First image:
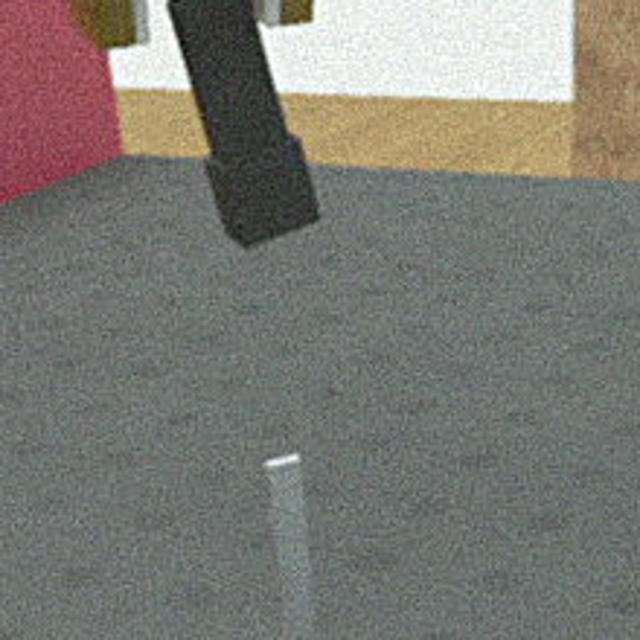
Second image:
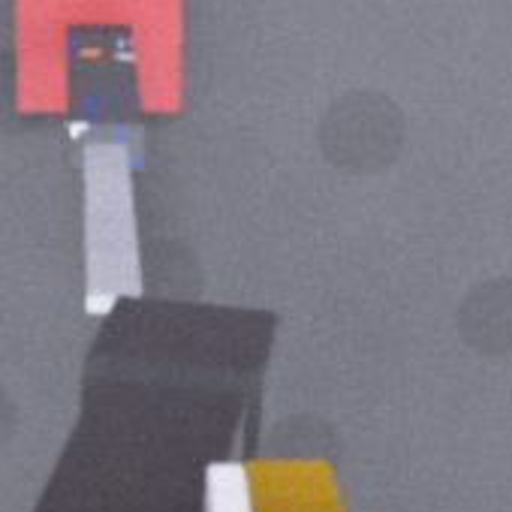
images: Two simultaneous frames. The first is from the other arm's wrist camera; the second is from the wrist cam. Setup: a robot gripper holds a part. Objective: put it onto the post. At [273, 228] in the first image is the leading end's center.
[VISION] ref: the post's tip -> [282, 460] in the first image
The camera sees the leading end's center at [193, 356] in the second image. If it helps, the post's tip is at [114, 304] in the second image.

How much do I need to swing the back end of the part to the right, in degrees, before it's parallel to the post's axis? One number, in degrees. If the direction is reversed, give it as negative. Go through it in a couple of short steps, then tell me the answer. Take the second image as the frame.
Leading end at [193, 356]
20 mm back along its center line: [152, 468]
If it were straight, that would be at [212, 468]
The difference has a component of 59.5 px to the left
At about 14.61 px/mm, that's 59.5 / 14.61 = 4.1 mm
Its back end leans asin(4.1 / 20) = 12° that way, so its leading end points to the right
So: 12
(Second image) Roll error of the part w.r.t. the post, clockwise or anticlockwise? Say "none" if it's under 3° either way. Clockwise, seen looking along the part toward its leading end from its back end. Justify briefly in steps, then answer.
Across its leading end, its midline runs from [111, 347] to [276, 366]
Matched to the post, that would run from [111, 350] to [277, 363]
So it's rolled about 2° clockwise
So: none
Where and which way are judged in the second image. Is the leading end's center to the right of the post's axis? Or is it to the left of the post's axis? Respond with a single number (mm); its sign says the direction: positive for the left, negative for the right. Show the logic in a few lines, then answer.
Leading end at [193, 356], post at [114, 304]
Gap along the axis ≈ 33.8 mm
Pushed straight on, it lands at [171, 223]
Its miss has a component of 65.1 px to the right
Scale that way ≈ 10.29 px/mm
Offset = 65.1 / 10.29 = 6.3 mm
So: -6.3
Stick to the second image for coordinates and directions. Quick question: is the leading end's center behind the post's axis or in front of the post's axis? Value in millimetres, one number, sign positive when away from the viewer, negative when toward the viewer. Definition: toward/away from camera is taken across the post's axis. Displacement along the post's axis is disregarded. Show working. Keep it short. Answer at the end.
The second image: leading end at [193, 356], post at [114, 304]
The first image: leading end at [273, 228], post at [282, 460]
Let g be the gap along the axis, d the offset away from the second image's camera, and s the offset to the right in the second image
s ≈ 6.3 mm
In the second image it looks 4.6 mm out along the axis: 0.35 g + 0.93 d - 0.05 s = 4.6
In the first image it looks 34.9 mm out along the axis: 0.92 g - 0.34 d + 0.18 s = 34.9
Solving: g = 33.9 mm, d = -7.5 mm
So: -7.5
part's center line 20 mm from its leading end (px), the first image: [236, 97]
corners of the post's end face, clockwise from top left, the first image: [264, 462], [295, 455], [299, 458], [268, 466]
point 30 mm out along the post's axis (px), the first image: [264, 272]
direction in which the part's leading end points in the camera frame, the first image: [0.24, 0.78, 0.58]
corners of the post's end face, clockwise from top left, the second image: [87, 296], [142, 296], [142, 311], [87, 311]
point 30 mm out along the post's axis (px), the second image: [123, 432]
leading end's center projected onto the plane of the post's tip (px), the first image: [293, 436]
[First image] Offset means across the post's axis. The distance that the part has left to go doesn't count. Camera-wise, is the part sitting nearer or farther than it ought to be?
farther
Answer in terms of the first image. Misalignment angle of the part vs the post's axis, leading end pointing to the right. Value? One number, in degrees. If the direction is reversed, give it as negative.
11
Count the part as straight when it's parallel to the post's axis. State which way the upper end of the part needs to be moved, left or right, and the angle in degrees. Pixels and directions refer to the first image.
Right, 11 degrees
